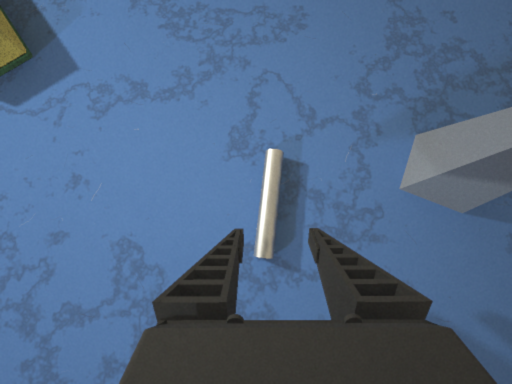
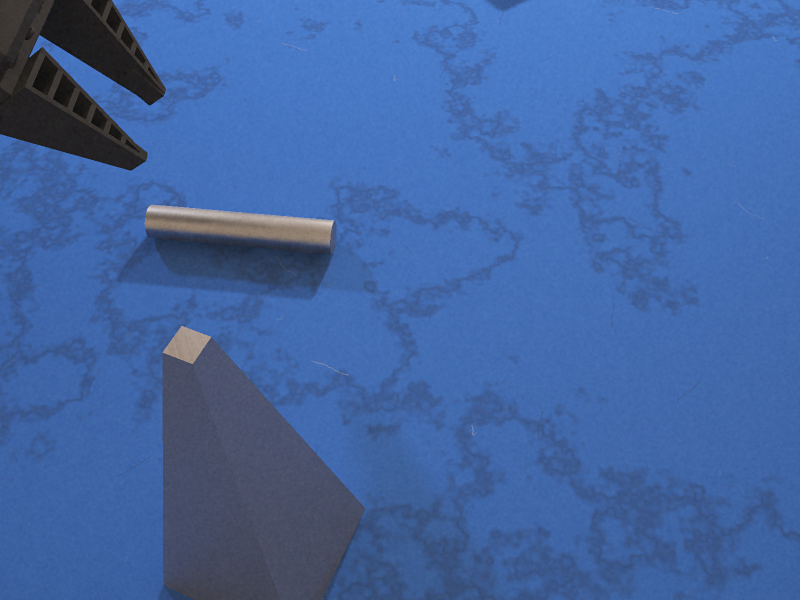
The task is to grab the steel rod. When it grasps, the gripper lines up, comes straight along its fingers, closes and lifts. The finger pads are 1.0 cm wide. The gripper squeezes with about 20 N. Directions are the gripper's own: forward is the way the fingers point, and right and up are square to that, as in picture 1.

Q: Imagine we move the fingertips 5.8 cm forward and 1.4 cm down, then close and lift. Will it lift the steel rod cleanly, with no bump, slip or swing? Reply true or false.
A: false
